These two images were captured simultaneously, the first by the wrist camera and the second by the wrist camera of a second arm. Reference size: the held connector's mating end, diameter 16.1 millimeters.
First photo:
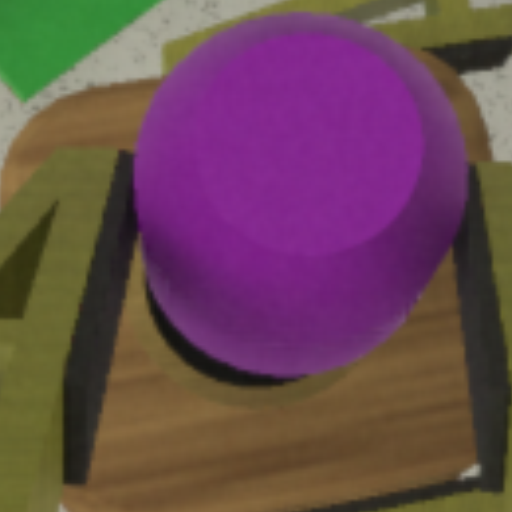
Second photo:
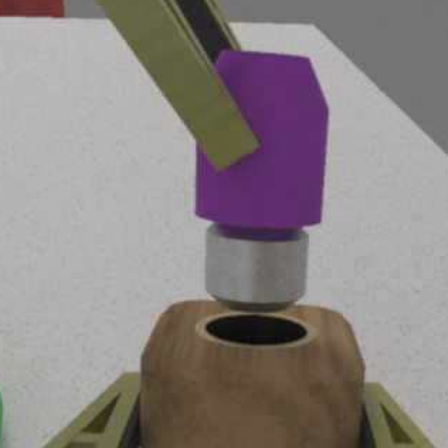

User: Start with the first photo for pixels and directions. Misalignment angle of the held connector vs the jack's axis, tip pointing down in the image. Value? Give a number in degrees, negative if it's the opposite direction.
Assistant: 0
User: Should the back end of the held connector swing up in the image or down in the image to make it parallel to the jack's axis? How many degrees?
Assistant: 0 deg
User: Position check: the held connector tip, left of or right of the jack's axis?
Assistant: right
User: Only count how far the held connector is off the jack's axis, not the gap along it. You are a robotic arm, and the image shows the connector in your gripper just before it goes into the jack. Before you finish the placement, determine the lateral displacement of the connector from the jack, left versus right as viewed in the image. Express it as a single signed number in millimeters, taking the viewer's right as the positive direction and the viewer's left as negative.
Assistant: +1 mm
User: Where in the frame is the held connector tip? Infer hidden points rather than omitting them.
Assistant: (279, 266)
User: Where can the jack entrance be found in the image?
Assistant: (258, 275)
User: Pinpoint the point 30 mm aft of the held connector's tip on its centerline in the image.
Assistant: (302, 173)
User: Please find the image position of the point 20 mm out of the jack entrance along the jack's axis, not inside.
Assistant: (271, 219)
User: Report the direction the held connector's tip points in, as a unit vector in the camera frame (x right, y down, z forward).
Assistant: [-0.15, 0.29, 0.94]
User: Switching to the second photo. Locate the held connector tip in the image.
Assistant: (254, 303)
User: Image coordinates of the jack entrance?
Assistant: (256, 329)
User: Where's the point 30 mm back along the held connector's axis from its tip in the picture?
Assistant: (263, 109)
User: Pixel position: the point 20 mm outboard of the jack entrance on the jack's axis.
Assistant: (262, 207)
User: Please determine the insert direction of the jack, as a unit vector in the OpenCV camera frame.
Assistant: [-0.08, 0.95, 0.31]
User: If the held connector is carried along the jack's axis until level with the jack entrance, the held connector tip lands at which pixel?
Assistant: (253, 331)
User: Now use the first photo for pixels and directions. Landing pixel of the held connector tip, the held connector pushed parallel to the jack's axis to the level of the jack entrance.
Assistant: (276, 277)
